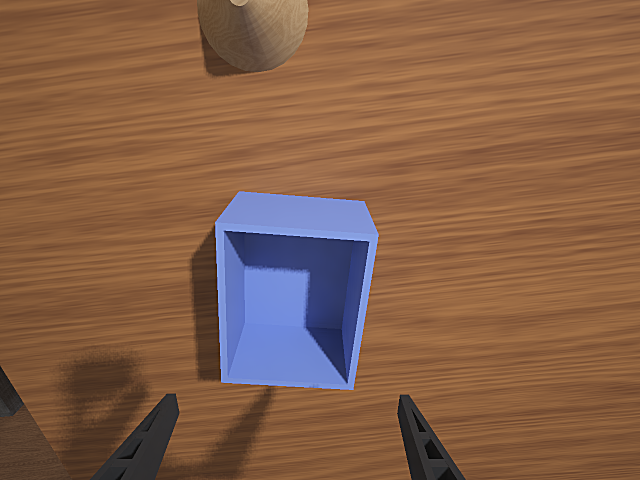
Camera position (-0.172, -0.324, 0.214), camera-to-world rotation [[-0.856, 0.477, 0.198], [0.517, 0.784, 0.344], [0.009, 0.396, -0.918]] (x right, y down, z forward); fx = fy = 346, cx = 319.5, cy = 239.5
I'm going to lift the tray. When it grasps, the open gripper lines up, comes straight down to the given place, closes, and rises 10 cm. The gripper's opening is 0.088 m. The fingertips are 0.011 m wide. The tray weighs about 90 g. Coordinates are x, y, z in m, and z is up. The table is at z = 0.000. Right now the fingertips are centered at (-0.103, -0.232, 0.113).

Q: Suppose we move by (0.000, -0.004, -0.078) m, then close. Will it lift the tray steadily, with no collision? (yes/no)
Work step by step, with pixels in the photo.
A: Open fingertips: (221, 291) and (367, 293)
Their height above the table: 0.035 m
Way in: clear.
The fingers overlap it by 0.021 m from their tips.
Width at the pads: 0.080 m
Once gripped, the pads press on it head-on.
Weight: about 90 g
Center of mass: (295, 284), 0.004 m horizontally from the middle of where it's gripped
The pads can hold that.
Answer: yes
